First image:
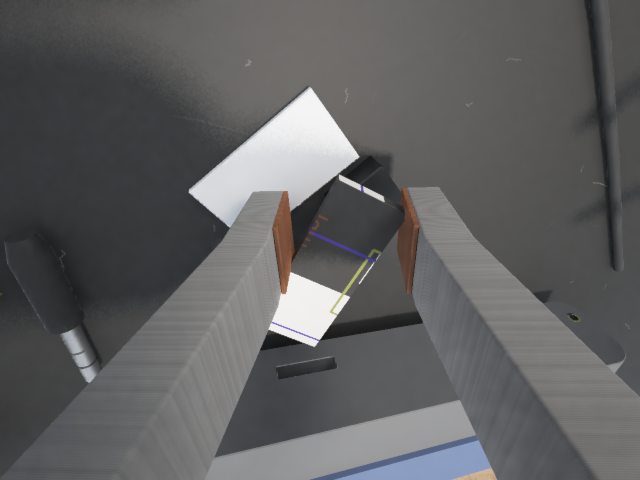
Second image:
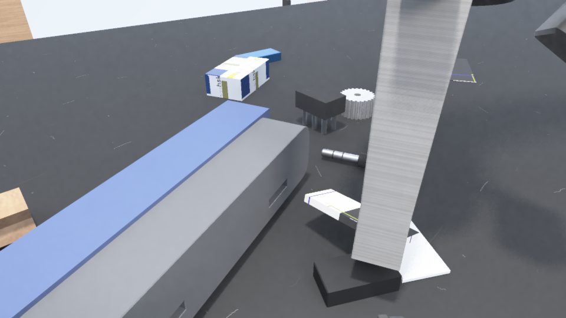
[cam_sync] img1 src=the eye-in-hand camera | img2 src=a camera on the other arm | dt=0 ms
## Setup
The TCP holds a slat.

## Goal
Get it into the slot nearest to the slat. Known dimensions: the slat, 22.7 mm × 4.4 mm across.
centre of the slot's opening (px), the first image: (307, 367)
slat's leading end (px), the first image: (286, 331)
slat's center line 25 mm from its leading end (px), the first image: (317, 283)
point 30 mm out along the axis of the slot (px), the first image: (310, 313)
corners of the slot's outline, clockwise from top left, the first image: (276, 366), (333, 356), (337, 367), (278, 378)
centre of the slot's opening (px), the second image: (278, 192)
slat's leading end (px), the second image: (317, 194)
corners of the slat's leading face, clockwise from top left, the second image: (305, 194), (330, 188), (329, 195), (303, 201)
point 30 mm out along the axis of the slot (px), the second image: (324, 206)
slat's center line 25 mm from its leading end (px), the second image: (349, 211)
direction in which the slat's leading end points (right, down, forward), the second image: [-0.66, -0.31, 0.69]
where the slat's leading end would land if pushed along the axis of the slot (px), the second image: (284, 185)
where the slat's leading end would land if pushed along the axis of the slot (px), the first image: (286, 370)
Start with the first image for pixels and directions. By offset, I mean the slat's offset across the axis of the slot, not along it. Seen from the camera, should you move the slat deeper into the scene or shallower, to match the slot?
Deeper
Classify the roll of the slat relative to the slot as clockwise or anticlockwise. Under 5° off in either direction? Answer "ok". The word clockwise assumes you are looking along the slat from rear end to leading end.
clockwise
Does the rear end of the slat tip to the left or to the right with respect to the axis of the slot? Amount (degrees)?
23° right
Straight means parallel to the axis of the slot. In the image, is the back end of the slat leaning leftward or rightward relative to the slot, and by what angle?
Rightward, 23°
